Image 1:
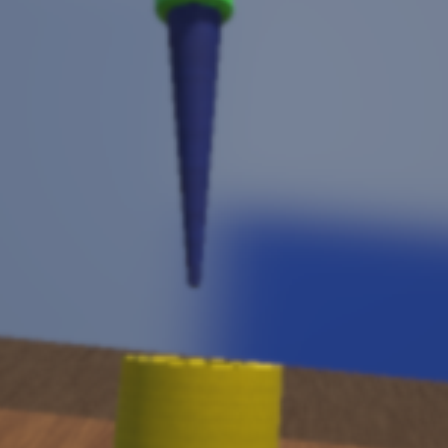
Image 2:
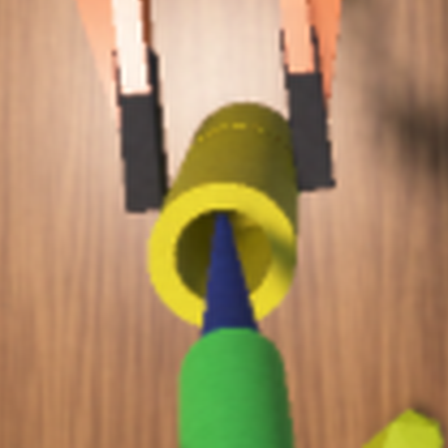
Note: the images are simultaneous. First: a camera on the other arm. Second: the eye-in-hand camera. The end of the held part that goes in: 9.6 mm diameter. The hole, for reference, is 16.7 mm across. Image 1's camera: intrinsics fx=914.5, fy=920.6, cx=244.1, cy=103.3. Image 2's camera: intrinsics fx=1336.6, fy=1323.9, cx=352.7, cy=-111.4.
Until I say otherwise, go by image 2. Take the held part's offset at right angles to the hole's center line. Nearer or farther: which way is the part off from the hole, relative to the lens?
Nearer

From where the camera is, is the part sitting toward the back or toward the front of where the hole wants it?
front

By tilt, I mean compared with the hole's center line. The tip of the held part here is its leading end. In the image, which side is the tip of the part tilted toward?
Left

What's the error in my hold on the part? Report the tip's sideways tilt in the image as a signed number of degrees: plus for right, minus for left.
-7°

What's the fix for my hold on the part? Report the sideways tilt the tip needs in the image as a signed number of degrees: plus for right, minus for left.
7°

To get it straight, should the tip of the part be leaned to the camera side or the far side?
Lean it 7° to the far side.

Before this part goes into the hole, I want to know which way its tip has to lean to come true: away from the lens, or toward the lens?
Away from the lens

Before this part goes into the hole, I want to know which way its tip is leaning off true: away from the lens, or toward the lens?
Toward the lens
